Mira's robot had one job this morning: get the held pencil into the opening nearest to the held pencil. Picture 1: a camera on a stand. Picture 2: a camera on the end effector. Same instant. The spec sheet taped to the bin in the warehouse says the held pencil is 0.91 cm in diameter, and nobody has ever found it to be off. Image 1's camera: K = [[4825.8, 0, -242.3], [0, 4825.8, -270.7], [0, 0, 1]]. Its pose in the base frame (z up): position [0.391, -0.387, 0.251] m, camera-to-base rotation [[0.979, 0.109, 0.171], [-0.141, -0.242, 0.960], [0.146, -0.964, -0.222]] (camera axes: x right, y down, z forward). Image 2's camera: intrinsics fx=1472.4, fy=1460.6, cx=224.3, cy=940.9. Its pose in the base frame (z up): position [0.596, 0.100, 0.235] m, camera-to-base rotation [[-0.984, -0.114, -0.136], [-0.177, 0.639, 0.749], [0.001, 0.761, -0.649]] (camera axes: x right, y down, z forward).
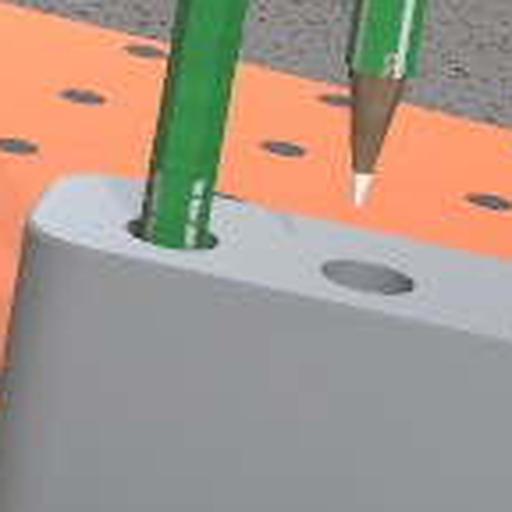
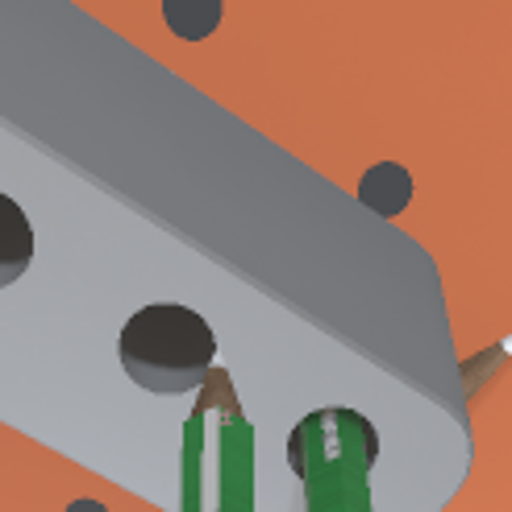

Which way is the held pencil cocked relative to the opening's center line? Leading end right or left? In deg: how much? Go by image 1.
right, 0.9°
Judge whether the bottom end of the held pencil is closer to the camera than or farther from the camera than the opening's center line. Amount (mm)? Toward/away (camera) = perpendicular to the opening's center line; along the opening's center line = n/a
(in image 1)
closer, 8.0 mm
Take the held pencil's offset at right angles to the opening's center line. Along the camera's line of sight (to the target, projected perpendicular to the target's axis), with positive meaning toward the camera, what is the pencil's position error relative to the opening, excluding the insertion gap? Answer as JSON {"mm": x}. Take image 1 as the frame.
{"mm": 8.0}
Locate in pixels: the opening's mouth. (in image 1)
(367, 277)
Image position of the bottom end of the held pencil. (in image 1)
(356, 205)
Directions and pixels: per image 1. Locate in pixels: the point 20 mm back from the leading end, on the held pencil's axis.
(380, 57)
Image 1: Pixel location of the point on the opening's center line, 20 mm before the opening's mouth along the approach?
(394, 133)
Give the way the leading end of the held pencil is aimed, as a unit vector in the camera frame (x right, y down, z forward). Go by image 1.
[-0.14, 0.97, 0.19]
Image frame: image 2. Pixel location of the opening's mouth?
(167, 350)
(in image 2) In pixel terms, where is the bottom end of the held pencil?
(217, 355)
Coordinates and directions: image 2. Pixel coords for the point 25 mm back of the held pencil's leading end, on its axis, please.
(216, 474)
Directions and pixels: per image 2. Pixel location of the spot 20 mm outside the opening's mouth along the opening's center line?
(163, 432)
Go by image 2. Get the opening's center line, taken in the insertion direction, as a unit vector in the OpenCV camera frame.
[0.00, -0.76, 0.65]
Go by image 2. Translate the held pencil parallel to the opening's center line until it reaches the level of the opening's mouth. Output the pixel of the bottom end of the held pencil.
(217, 308)
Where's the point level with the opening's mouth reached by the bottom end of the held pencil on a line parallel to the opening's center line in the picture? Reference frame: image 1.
(340, 291)
